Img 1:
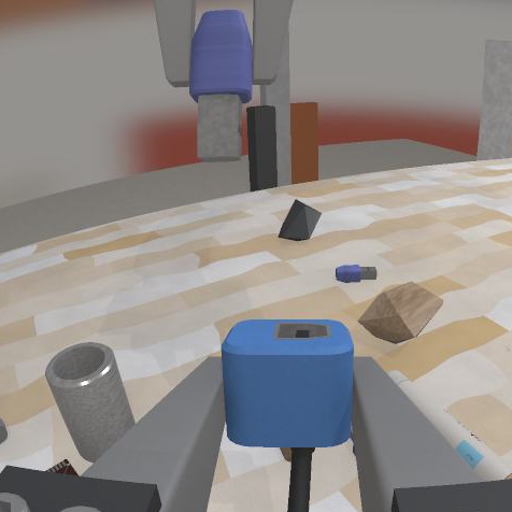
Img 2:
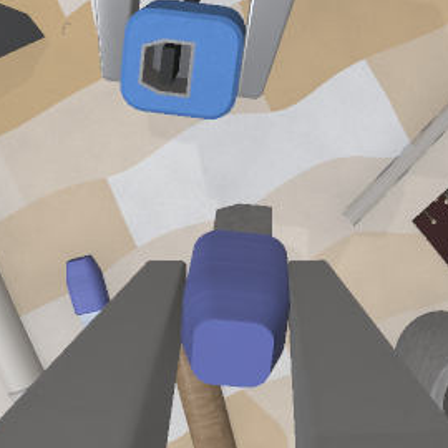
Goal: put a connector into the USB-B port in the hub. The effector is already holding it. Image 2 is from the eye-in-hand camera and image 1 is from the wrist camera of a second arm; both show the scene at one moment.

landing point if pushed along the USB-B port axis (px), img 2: (246, 160)
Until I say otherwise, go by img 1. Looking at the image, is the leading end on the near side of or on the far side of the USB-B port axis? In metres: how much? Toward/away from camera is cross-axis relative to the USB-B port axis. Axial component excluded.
0.016 m to the far side
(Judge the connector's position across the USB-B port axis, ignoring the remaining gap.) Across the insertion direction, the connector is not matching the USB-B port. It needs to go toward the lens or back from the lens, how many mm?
Toward the lens, 16 mm.
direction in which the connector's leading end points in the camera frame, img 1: [-0.01, 0.97, 0.23]
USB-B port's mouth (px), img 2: (166, 67)
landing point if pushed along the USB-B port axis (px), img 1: (223, 310)
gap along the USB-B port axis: 0.029 m
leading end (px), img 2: (241, 230)
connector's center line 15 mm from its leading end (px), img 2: (237, 284)
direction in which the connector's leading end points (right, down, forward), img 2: [0.01, -0.37, 0.93]
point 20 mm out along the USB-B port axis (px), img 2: (147, 95)
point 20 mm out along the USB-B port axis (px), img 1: (302, 205)
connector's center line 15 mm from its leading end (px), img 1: (221, 84)
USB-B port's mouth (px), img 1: (302, 330)
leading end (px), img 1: (220, 159)
